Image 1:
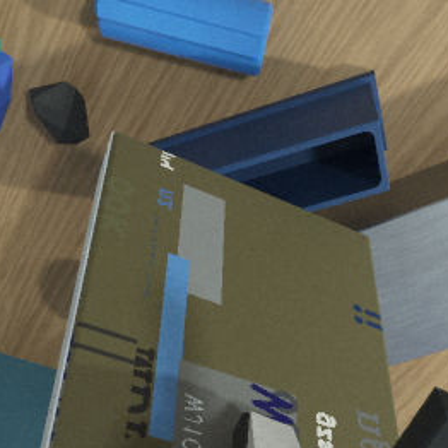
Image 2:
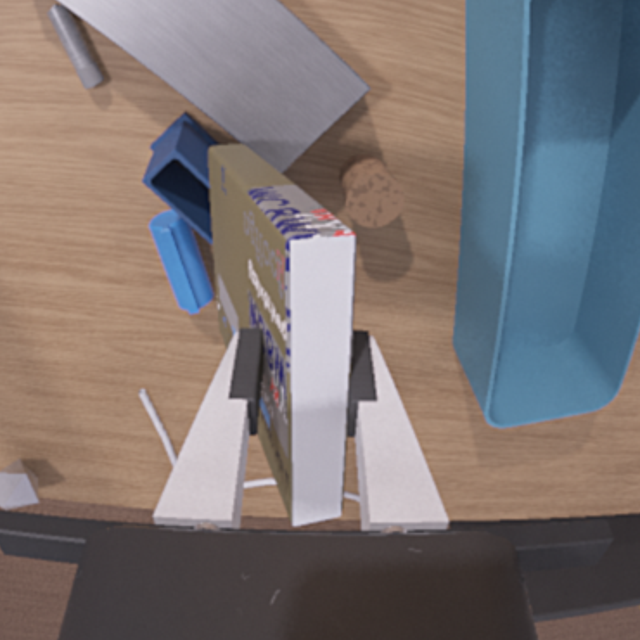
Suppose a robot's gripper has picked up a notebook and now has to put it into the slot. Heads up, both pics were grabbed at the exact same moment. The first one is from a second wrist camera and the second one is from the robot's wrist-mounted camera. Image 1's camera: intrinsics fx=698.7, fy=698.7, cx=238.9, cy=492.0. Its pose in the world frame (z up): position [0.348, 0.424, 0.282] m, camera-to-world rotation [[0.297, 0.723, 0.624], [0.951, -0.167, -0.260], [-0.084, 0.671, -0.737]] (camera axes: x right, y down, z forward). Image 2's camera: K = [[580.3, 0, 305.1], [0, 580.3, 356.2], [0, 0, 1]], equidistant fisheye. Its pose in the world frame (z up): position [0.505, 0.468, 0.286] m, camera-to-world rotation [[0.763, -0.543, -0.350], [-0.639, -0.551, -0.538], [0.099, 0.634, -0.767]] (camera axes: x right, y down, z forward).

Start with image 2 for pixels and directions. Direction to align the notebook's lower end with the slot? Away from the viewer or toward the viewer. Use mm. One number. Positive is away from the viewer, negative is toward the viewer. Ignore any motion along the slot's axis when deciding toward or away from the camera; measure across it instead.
0.1
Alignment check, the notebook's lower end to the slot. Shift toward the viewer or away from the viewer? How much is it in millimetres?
away, 0.1 mm
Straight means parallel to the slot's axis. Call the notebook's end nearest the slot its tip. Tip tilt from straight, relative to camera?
10.0° away from the camera.
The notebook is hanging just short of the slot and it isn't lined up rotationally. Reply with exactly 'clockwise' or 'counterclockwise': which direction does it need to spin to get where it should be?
counterclockwise
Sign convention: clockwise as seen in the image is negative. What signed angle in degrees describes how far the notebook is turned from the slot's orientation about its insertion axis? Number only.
-41.9
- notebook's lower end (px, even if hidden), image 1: (240, 208)
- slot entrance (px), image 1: (242, 197)
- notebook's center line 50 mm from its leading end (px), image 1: (238, 318)
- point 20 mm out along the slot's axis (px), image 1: (237, 221)
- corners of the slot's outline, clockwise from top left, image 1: (109, 208), (373, 128), (382, 185), (129, 256)
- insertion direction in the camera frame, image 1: [0.08, -0.67, 0.74]
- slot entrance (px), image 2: (231, 233)
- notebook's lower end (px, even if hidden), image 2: (231, 241)
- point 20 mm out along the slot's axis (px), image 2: (230, 254)
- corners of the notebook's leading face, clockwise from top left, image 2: (209, 146), (244, 144), (251, 326), (220, 330)
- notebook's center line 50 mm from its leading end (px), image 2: (255, 284)
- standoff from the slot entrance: 8.7 mm
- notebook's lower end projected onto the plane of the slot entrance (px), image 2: (231, 232)
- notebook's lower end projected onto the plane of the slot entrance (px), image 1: (242, 198)
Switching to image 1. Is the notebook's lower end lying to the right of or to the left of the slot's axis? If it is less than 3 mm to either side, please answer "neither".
neither
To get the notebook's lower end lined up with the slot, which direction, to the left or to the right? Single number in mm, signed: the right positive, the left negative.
-0.1
